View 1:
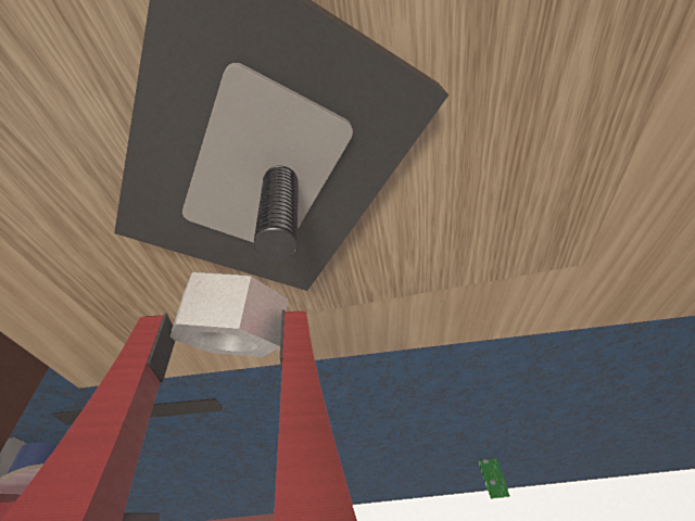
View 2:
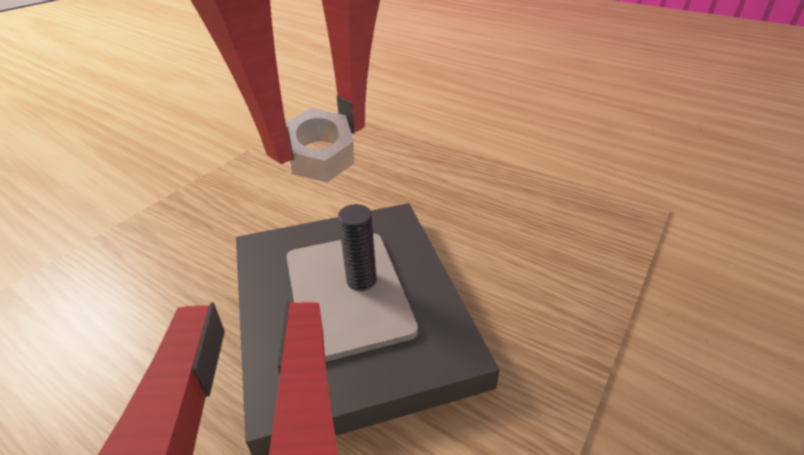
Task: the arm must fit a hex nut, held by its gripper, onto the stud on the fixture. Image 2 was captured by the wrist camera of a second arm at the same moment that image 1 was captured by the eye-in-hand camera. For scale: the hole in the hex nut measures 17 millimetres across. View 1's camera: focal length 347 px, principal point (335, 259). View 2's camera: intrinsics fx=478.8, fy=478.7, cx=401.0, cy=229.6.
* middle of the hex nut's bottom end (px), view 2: (320, 156)
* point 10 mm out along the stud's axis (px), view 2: (352, 195)
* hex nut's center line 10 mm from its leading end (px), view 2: (318, 139)
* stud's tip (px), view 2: (354, 213)
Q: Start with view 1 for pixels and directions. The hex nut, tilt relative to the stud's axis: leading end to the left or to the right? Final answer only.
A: right
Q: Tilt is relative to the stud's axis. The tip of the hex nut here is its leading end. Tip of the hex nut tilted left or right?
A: Right
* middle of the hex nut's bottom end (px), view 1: (235, 294)
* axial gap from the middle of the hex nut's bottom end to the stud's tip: 29.9 mm
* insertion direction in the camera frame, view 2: [0.02, 0.78, 0.63]
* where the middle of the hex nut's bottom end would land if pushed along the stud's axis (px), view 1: (248, 227)
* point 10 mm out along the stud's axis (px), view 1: (273, 264)
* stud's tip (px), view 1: (275, 245)
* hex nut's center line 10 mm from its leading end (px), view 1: (227, 329)
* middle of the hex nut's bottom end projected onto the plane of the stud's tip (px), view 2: (328, 213)
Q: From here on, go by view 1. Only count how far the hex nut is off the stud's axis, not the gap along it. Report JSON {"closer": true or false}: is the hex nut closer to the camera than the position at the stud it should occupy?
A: {"closer": true}
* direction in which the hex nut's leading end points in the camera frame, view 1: [0.08, -0.87, 0.49]
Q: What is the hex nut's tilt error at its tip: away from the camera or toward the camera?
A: The tip is off by 18° toward the camera.
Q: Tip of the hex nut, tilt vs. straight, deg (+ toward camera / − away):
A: 18°
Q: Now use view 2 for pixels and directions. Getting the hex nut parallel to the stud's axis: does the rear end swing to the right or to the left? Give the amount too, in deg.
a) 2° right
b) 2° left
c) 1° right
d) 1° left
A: b
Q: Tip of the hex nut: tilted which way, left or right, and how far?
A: 2° to the left
